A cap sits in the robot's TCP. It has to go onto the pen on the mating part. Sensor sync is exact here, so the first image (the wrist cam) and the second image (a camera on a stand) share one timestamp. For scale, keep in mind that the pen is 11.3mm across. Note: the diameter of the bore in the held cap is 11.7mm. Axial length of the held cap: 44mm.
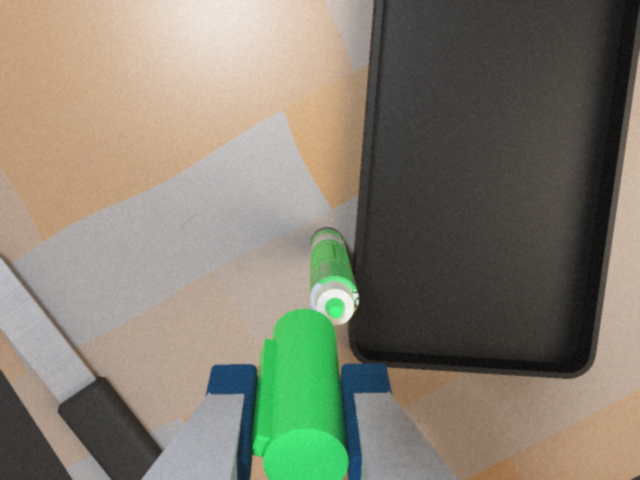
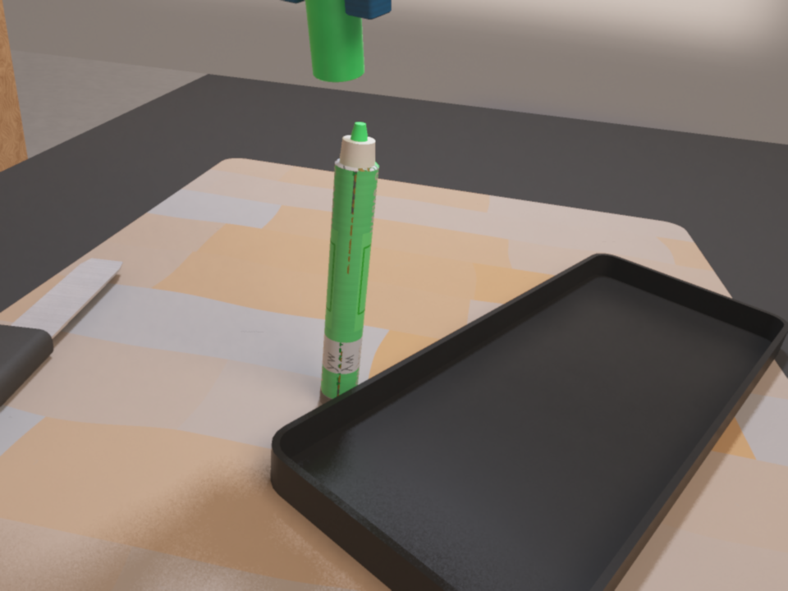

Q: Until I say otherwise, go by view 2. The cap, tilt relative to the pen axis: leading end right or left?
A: Right
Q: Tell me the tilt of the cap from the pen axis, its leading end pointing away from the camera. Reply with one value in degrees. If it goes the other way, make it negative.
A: 11
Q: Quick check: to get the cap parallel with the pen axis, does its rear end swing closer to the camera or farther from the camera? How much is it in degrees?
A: Farther, 11°
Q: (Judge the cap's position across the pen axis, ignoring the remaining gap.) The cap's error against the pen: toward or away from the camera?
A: Away
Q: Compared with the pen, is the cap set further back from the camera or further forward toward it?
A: Further back
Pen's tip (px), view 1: [335, 312]
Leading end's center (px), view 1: [304, 335]
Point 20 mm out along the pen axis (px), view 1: [338, 336]
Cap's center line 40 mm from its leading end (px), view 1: [305, 448]
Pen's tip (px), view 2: [360, 123]
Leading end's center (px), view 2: [338, 72]
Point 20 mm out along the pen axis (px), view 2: [365, 55]
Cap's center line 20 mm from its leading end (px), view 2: [333, 2]
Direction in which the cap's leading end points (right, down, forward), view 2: [0.03, 0.77, 0.63]
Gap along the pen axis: 13.7 mm
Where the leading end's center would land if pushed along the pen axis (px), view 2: [335, 118]
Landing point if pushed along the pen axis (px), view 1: [304, 319]
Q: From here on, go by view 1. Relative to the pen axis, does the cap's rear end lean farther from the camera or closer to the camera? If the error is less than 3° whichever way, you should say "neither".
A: Farther
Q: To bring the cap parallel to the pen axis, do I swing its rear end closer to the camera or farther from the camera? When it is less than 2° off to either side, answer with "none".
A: Closer
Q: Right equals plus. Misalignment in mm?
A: -8.3 mm
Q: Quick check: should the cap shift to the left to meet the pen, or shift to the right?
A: It should shift to the right.
